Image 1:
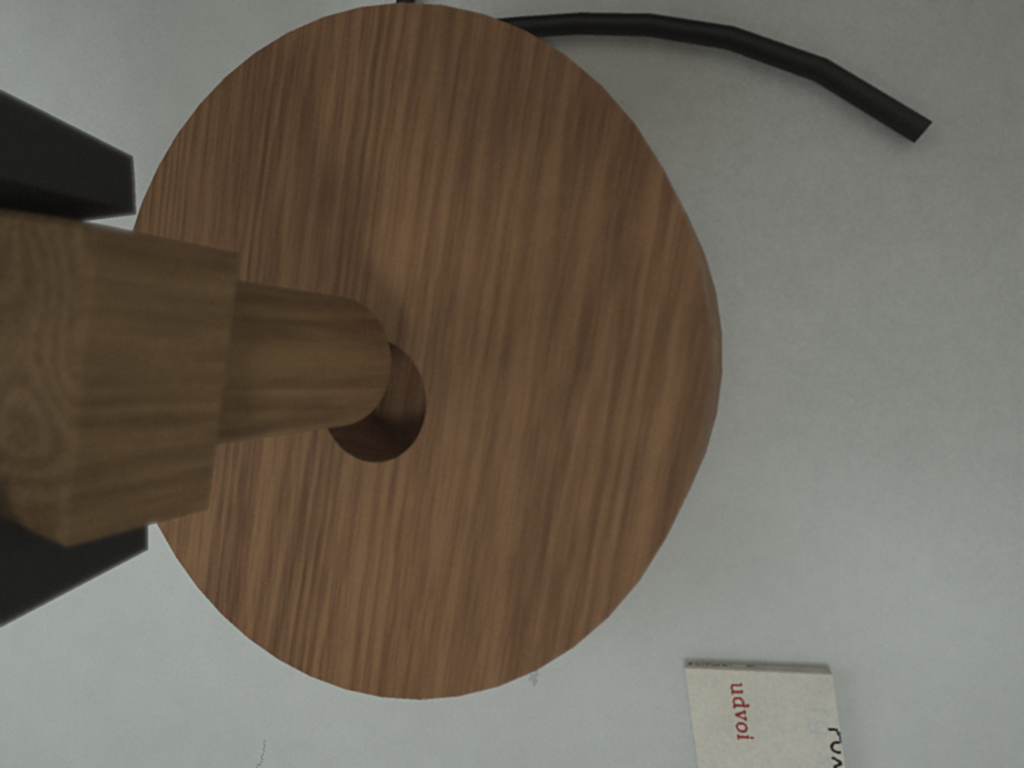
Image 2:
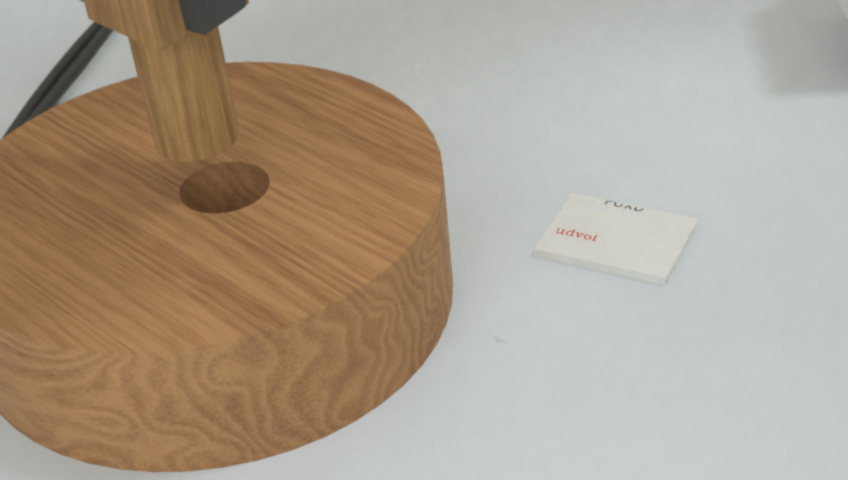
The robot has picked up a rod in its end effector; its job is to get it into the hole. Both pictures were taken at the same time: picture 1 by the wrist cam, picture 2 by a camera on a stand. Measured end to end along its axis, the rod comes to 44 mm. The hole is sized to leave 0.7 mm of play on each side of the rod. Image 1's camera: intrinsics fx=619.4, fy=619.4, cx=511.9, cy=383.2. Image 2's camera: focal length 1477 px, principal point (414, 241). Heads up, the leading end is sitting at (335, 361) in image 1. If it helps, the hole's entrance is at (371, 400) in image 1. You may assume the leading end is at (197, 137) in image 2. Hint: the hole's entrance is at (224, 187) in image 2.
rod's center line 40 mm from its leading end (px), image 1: (27, 360)
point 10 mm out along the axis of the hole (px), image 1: (331, 405)
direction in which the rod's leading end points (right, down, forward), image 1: [0.38, -0.03, 0.93]
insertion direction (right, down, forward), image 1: [0.37, -0.05, 0.93]
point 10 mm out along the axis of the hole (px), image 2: (216, 148)
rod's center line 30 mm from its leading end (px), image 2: (169, 13)
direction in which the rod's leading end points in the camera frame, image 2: [0.10, 0.80, 0.59]
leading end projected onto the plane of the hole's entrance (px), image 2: (205, 177)
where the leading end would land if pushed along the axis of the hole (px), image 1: (376, 360)
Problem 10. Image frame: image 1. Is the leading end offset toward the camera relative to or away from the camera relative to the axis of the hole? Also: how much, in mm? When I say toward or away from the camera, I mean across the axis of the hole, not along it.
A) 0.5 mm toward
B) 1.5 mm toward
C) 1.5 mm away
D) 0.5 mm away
B
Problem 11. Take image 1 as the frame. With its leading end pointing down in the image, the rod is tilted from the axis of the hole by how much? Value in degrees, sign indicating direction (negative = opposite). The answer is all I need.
1
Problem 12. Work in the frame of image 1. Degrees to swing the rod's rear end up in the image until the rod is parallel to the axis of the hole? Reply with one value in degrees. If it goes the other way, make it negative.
-1
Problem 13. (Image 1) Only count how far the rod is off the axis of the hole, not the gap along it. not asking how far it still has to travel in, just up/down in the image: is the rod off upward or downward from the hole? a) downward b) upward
b
